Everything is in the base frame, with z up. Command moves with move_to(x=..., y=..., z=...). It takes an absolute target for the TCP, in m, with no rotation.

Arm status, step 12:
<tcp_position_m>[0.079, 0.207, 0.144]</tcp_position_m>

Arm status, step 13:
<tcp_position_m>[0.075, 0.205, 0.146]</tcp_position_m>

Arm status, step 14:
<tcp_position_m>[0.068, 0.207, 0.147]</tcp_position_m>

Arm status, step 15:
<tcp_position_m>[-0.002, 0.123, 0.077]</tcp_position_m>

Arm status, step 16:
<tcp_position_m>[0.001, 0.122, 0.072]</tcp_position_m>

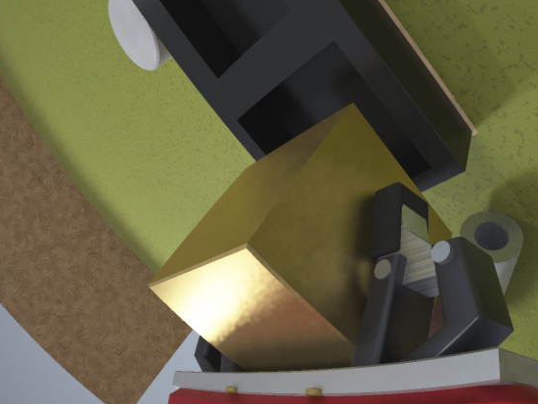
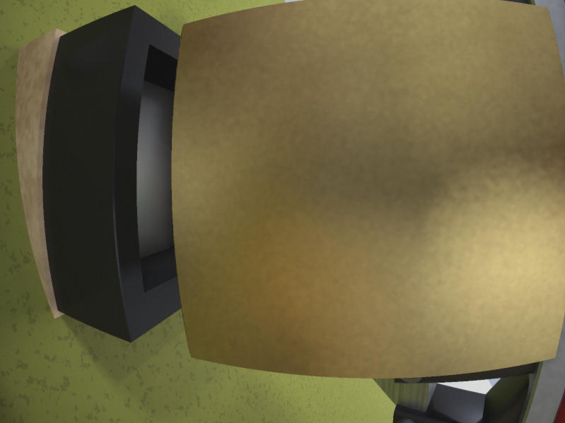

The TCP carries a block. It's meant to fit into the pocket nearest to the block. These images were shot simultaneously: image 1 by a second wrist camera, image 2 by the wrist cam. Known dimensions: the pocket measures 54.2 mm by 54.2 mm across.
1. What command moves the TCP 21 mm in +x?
move_to(x=0.022, y=0.122, z=0.072)
